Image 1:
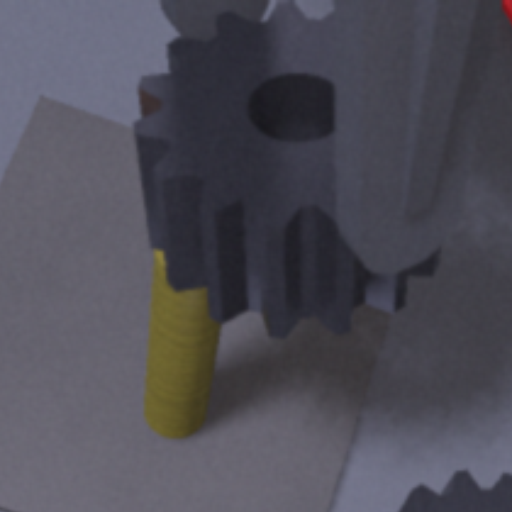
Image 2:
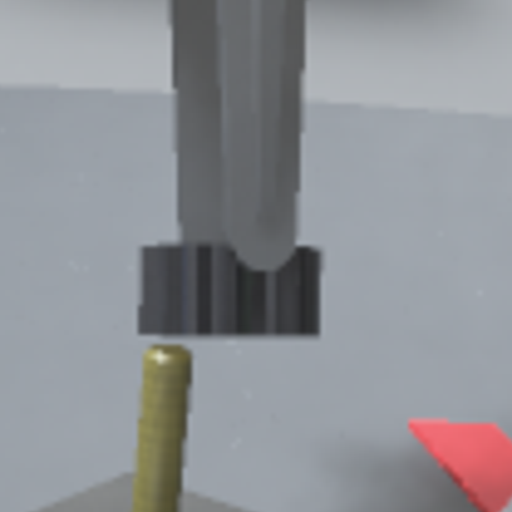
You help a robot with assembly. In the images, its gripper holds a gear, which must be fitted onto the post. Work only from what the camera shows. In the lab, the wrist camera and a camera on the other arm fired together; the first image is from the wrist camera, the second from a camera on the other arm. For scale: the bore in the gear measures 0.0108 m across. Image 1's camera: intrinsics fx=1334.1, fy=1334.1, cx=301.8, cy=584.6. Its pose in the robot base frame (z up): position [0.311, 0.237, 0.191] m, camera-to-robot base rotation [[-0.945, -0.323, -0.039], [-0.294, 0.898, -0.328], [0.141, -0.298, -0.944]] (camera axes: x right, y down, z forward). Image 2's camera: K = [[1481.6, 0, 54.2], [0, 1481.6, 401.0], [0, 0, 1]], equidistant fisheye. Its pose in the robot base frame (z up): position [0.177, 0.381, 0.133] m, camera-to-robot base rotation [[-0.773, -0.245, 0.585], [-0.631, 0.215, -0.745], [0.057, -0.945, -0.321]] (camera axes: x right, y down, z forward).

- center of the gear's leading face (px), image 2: (229, 335)
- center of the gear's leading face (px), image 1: (298, 223)
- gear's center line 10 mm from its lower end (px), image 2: (230, 282)
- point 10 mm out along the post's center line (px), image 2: (173, 299)
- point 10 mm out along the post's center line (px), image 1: (201, 191)
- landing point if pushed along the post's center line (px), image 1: (292, 244)
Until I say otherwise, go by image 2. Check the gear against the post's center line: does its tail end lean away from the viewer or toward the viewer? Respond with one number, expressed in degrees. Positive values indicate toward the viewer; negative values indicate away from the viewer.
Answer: -14
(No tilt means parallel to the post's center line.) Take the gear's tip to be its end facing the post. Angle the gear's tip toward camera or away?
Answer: away
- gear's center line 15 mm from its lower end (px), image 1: (297, 120)
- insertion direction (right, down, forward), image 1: [-0.14, 0.30, 0.94]
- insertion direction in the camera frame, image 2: [-0.06, 0.95, 0.32]
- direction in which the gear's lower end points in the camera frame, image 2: [-0.01, 1.00, 0.07]
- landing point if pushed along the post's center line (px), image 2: (227, 358)
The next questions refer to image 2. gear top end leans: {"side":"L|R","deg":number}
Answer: {"side":"L","deg":4}
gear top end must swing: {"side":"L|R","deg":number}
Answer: {"side":"R","deg":4}
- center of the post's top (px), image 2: (169, 348)
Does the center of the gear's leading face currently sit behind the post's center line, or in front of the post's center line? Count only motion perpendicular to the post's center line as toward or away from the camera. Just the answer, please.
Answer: in front
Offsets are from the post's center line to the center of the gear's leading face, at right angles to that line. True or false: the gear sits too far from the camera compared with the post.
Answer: False
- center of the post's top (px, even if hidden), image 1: (195, 240)
